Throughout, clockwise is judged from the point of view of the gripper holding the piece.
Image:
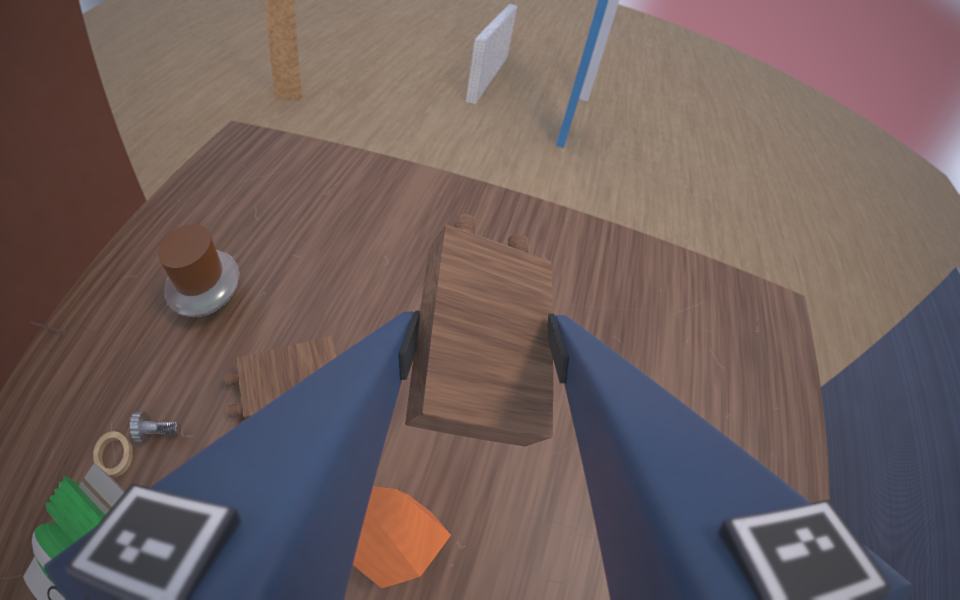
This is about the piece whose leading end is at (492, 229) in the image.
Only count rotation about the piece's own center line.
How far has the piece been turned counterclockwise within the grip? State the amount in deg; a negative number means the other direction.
-26
